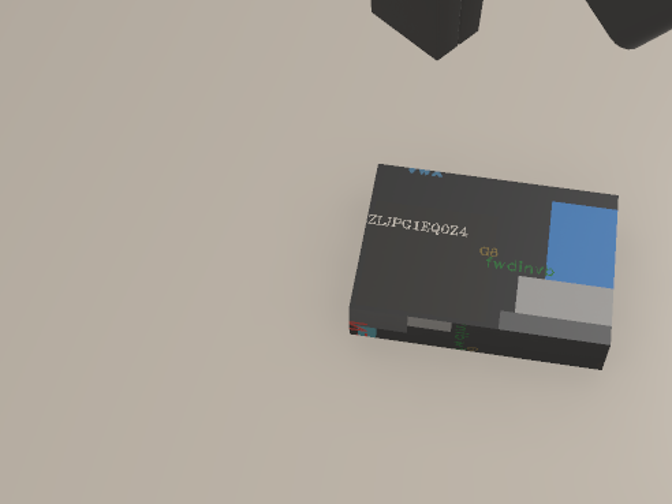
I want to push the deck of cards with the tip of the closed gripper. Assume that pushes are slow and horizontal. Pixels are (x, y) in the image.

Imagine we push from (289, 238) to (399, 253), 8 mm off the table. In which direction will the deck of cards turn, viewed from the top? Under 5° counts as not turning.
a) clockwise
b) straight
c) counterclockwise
b
